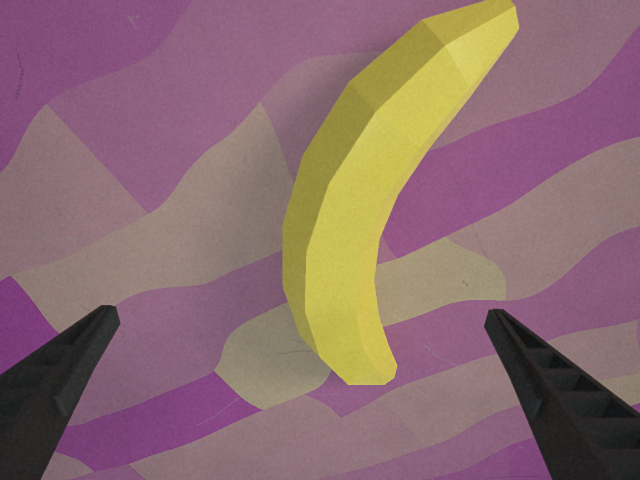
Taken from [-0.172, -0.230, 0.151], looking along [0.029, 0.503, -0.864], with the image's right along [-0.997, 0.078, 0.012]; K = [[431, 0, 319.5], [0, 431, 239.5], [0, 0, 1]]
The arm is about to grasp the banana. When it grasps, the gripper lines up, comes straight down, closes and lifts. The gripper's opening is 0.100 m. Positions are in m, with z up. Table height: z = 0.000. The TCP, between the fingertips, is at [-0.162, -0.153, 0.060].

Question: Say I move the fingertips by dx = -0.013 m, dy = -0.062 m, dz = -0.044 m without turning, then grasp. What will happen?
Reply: It slips out of the fingers as they lift.

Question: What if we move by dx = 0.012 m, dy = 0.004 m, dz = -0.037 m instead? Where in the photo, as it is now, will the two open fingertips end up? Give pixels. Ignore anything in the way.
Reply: [130, 256] and [415, 259]

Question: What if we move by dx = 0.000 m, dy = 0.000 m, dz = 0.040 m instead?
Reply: [34, 454] and [557, 455]

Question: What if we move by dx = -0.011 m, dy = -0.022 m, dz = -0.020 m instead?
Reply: [161, 206] and [509, 211]

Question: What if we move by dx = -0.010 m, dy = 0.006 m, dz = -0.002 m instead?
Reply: [163, 322] and [517, 326]

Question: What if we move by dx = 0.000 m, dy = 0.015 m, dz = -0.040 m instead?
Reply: [173, 274] and [444, 277]
